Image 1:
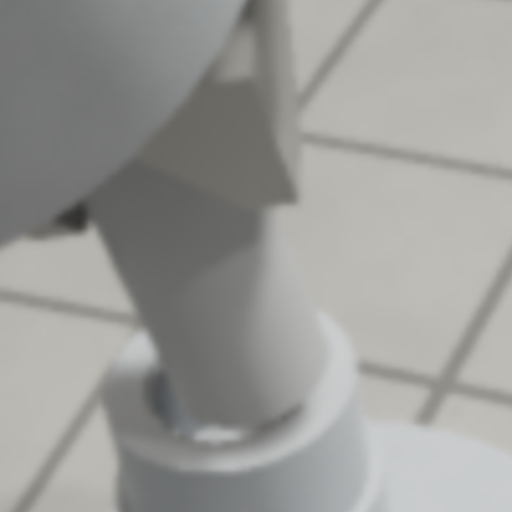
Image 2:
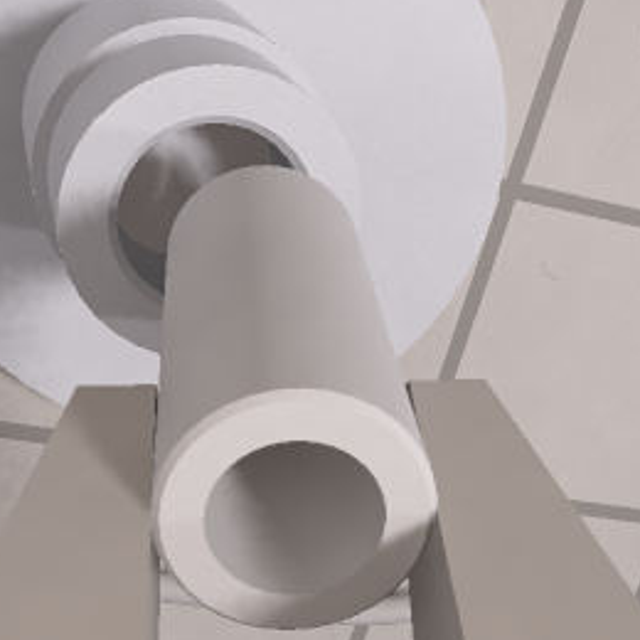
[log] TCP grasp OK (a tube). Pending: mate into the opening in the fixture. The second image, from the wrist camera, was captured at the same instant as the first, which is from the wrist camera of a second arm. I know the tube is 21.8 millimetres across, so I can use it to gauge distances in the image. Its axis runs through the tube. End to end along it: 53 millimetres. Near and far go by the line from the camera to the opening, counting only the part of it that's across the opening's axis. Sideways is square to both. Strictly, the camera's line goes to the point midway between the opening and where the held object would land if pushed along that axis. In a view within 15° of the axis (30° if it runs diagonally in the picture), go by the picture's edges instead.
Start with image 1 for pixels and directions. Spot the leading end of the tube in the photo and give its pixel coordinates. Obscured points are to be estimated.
(253,370)
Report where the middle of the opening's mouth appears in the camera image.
(228,379)
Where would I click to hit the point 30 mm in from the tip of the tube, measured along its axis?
(181,209)
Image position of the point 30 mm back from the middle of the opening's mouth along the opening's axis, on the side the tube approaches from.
(195,215)
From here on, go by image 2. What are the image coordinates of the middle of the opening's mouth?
(213,219)
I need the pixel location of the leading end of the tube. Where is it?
(263,257)
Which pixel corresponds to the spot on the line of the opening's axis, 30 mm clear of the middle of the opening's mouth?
(269,317)
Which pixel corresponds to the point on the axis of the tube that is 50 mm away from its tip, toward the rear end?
(292,500)
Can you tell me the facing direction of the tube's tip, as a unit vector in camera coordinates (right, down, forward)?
[-0.07, -0.42, 0.90]
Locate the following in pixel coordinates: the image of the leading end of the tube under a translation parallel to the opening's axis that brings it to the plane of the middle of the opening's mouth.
(254,242)
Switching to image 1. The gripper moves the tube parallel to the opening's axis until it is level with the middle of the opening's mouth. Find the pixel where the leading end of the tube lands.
(258,396)
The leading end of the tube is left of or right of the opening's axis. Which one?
right
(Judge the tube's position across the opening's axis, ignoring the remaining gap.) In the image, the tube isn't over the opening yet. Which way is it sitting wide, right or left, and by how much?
Right, 4 mm
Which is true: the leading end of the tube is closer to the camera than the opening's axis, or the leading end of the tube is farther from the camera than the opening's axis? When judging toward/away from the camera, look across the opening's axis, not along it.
closer
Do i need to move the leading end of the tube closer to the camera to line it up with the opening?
no
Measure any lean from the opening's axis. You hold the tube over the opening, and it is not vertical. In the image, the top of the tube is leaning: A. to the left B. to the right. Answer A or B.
A
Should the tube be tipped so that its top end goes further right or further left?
right
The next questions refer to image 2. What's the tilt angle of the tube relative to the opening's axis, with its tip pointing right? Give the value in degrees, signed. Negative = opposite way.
+9
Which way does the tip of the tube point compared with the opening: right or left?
Right
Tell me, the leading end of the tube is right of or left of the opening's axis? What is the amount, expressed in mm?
right, 3 mm
